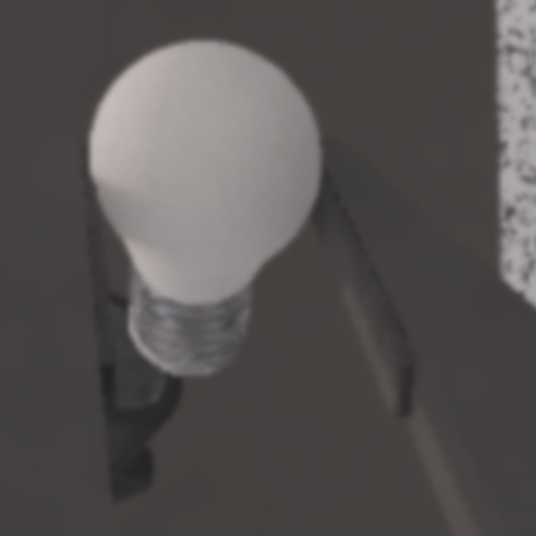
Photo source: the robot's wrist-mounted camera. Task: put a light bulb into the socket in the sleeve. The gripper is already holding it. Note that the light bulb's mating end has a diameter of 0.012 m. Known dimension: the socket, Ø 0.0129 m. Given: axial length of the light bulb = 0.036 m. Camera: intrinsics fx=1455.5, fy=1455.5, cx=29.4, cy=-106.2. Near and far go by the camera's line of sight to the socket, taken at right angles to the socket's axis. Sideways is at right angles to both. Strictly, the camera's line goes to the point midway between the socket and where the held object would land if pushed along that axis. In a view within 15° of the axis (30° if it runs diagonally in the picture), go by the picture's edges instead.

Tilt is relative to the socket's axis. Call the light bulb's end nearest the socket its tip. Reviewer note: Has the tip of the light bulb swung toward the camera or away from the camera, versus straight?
The tip has swung 15.9° away from the camera.

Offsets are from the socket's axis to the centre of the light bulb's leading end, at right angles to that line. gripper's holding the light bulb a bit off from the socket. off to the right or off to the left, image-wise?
to the right

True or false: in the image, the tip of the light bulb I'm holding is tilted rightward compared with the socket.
True

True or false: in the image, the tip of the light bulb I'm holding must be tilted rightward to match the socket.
False

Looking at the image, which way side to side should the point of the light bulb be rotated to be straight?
Left
